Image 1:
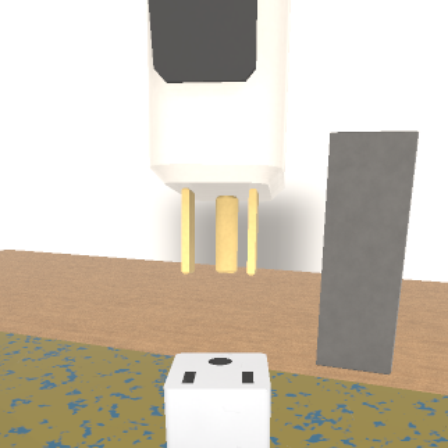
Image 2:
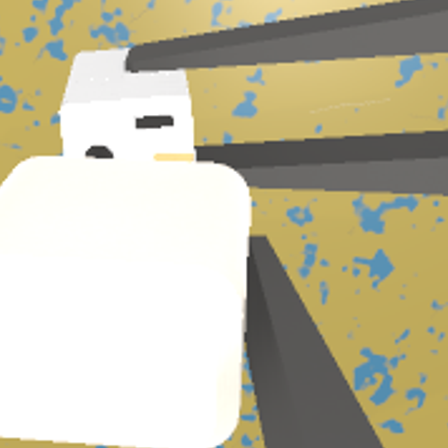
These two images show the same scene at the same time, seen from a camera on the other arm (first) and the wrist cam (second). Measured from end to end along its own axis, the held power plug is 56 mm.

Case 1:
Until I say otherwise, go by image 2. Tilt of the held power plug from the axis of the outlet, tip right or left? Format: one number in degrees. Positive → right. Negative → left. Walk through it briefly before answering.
Tip at [143, 191]
50 mm back along its center line: [88, 339]
If it were straight, that would be at [145, 344]
The difference has a component of 56.8 px left
At about 8.45 px/mm, that's 56.8 / 8.45 = 6.7 mm
Its back end leans asin(6.7 / 50) = 8° that way, so its tip points right
Answer: 8
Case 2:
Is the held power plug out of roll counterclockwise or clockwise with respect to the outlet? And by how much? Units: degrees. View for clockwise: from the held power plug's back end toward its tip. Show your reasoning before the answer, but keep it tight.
Across its tip, its midline runs from [95, 189] to [192, 193]
Matched to the outlet, that would run from [95, 193] to [192, 189]
So it's rolled about 5° clockwise
Answer: Clockwise, 5°
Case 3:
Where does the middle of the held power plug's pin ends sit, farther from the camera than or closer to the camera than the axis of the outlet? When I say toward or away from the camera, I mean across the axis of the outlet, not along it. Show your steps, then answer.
Image 2: tip at [143, 191], outlet at [129, 156]
Image 1: tip at [223, 273], outlet at [219, 369]
Let g be the gap along the axis, d the offset away from image 2's camera, and s the offset to the right in image 2
s ≈ 2.5 mm
In image 2 it looks 5.8 mm out along the axis: 0.33 g + 0.94 d - 0.02 s = 5.8
In image 1 it looks 20.0 mm out along the axis: 0.94 g + 0.05 d - 0.33 s = 20.0
Solving: g = 22.2 mm, d = -1.6 mm
Answer: Closer
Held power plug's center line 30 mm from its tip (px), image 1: [224, 117]
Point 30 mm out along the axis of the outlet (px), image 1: [217, 233]
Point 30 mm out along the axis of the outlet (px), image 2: [127, 217]
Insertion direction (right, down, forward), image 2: [-0.01, -0.28, 0.96]
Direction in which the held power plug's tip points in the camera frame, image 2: [0.13, -0.27, 0.95]
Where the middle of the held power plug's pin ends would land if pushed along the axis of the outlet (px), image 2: [143, 148]
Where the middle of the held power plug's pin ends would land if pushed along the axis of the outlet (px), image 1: [224, 373]
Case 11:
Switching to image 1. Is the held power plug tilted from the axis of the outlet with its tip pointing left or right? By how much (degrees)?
Left, 1°
